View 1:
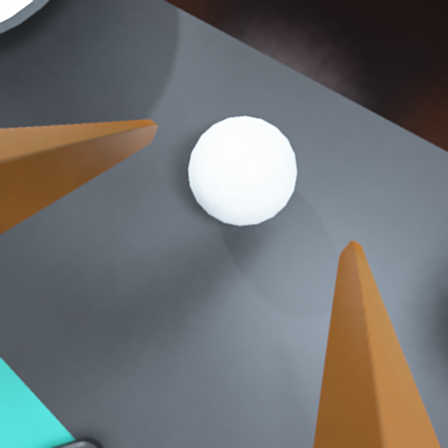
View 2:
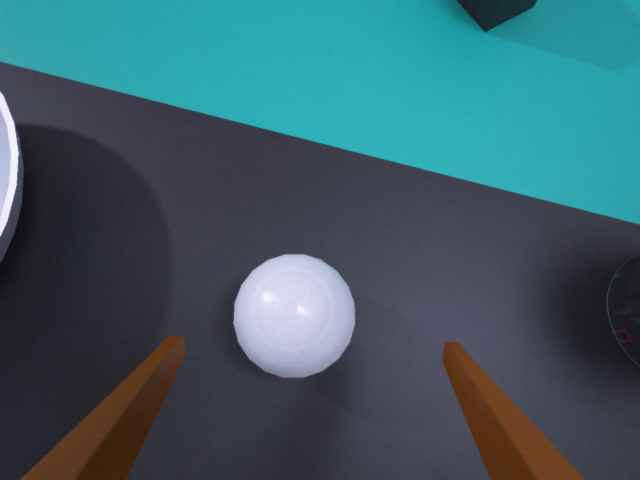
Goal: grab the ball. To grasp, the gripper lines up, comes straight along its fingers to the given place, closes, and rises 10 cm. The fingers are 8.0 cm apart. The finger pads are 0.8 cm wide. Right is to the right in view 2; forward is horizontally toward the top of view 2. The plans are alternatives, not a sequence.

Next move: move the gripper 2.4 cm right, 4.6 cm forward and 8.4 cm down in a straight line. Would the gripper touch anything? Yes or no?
Yes

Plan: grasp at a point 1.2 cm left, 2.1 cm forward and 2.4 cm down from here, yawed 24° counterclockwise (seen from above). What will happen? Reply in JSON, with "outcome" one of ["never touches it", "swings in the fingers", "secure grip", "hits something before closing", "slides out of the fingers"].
{"outcome": "slides out of the fingers"}

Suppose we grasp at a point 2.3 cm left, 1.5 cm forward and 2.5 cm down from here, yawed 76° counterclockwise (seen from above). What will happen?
It slips out of the fingers as they lift.

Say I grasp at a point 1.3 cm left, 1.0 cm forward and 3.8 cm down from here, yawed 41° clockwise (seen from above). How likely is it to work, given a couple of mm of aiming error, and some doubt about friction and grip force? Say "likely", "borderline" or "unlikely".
borderline

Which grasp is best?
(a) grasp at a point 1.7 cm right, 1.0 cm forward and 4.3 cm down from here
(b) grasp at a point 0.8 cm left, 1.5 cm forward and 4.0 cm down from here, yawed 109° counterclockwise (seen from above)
(b)
